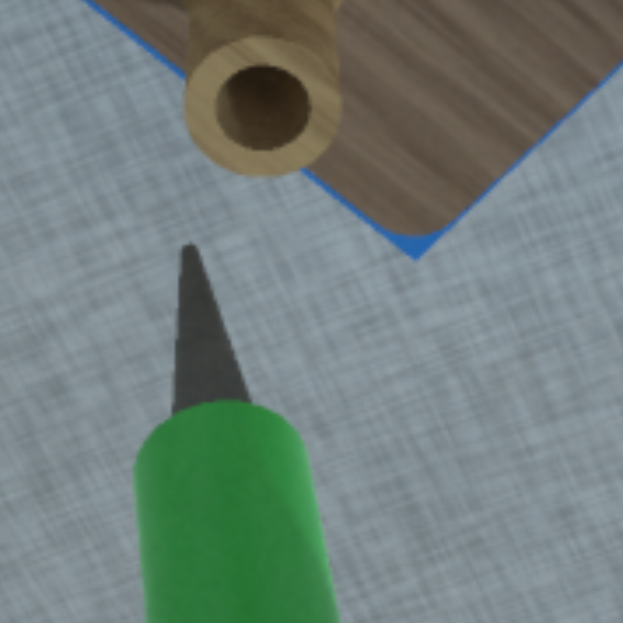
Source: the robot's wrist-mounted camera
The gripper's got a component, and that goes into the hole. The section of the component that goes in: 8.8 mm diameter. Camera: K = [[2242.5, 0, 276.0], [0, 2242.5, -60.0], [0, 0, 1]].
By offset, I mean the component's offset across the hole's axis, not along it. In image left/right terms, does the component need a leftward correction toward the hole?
No
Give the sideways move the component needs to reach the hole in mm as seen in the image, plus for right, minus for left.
+7 mm
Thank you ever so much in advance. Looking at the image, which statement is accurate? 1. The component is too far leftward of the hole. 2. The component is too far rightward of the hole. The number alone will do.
1
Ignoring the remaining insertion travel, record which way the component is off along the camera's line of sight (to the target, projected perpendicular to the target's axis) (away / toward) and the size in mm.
Away, 15 mm
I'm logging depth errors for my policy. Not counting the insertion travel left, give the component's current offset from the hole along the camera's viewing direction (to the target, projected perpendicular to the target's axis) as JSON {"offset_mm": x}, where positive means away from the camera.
{"offset_mm": 15}
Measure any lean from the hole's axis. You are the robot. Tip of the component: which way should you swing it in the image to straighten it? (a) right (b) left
a
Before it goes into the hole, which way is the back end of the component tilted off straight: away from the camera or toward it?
The back end is tilted 3° away from the camera.
